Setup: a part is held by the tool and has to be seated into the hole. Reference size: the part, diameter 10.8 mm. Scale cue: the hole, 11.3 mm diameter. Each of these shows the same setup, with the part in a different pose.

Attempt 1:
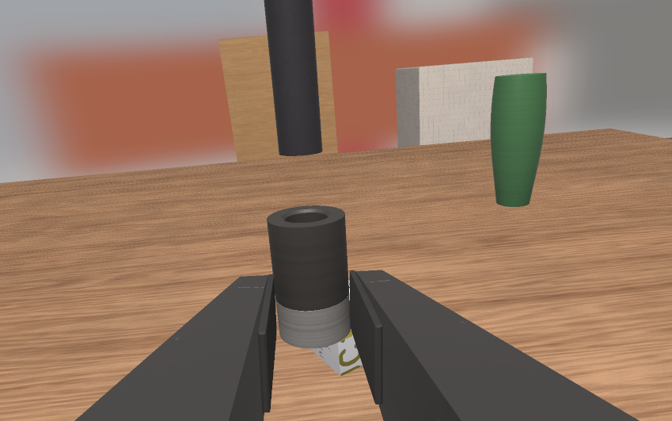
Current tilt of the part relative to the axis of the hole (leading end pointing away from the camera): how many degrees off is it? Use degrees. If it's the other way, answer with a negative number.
0

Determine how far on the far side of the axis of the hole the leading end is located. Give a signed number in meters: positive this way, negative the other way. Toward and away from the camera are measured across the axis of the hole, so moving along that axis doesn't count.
0.0000

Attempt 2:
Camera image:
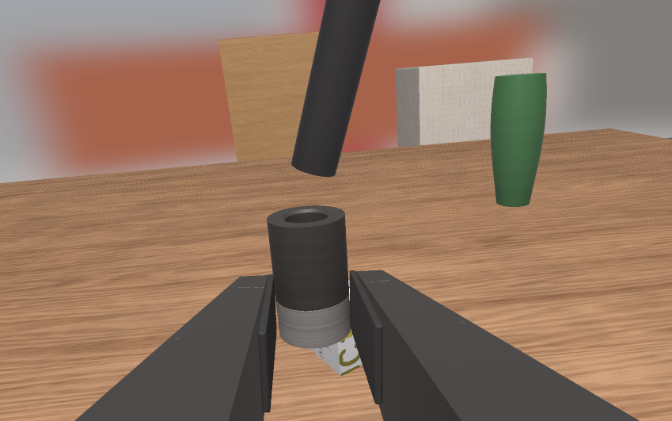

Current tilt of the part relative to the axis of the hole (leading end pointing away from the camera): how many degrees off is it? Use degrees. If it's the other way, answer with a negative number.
7

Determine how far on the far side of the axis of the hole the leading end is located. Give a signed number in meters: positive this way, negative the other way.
-0.0067

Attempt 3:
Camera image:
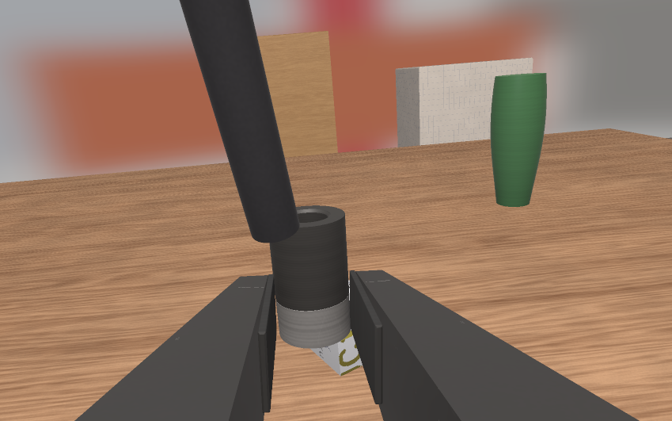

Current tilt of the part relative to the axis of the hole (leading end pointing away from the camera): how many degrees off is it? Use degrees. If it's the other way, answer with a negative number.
15

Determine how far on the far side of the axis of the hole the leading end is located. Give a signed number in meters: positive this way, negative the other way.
-0.0177

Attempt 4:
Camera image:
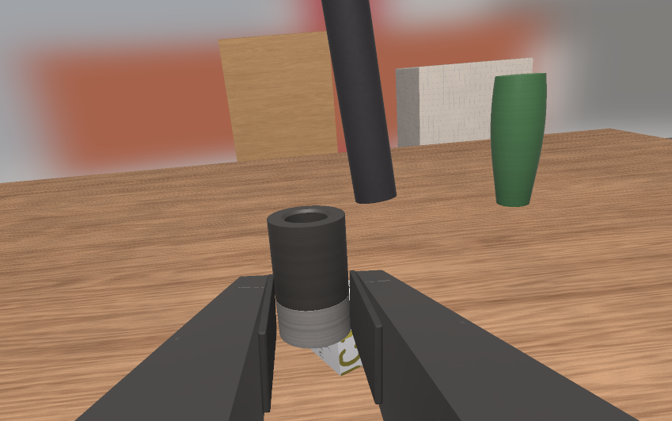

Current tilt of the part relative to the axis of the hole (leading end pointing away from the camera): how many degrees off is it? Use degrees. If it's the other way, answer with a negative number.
-2

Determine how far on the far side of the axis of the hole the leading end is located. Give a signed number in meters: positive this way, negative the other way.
0.0006

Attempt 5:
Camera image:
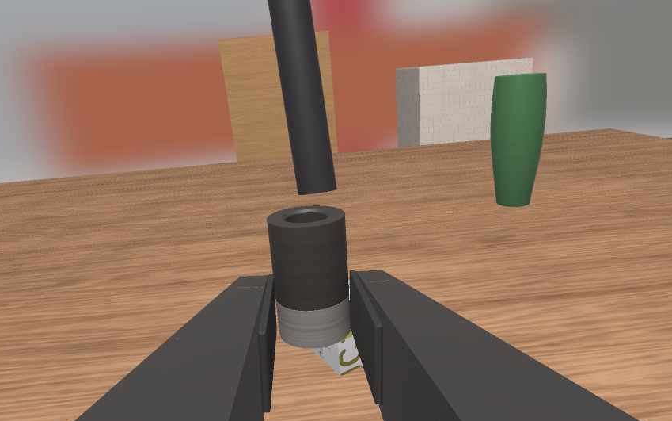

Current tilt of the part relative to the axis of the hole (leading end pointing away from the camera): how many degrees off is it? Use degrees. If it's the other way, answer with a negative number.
-9

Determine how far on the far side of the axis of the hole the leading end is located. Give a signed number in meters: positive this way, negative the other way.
0.0083

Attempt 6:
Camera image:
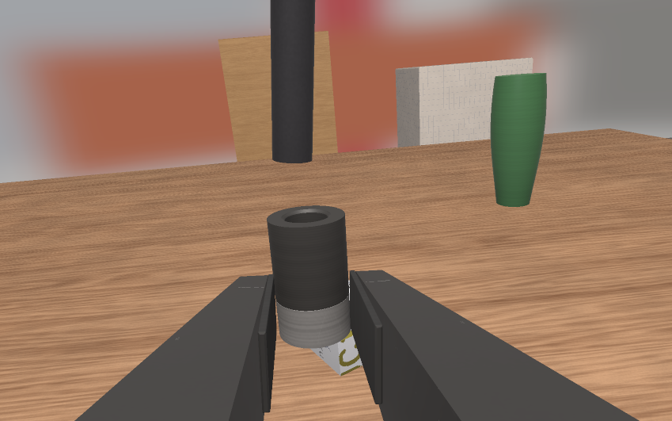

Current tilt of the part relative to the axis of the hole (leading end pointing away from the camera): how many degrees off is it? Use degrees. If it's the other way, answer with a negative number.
2

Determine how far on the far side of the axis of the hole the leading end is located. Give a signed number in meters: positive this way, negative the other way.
0.0097

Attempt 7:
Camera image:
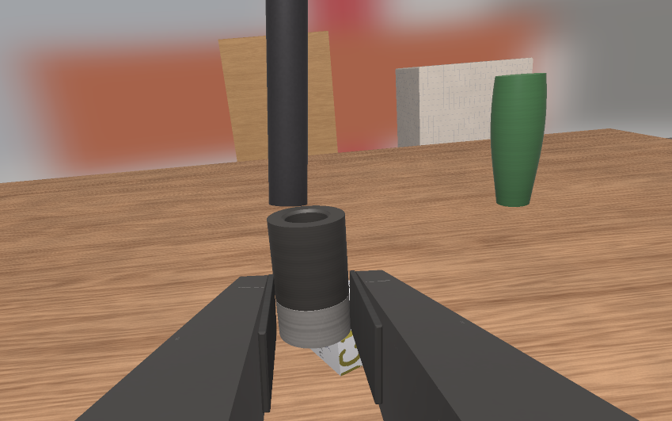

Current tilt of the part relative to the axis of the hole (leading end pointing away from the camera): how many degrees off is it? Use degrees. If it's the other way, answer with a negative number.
-6

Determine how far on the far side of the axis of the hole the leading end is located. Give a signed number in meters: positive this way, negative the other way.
0.0104

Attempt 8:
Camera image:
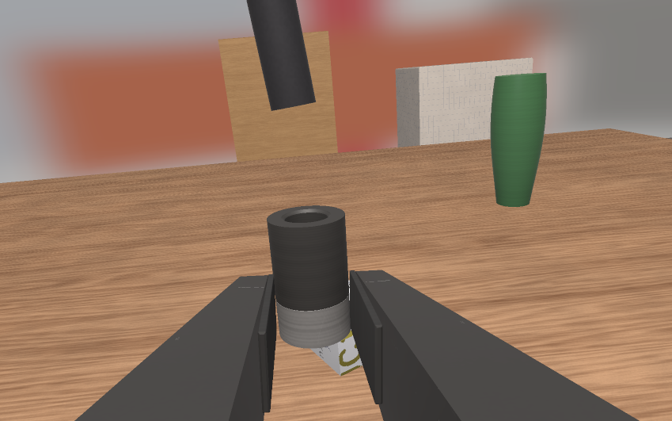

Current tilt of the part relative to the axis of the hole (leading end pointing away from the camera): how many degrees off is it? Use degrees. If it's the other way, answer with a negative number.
-3

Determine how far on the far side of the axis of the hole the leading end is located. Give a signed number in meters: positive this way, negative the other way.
-0.0015
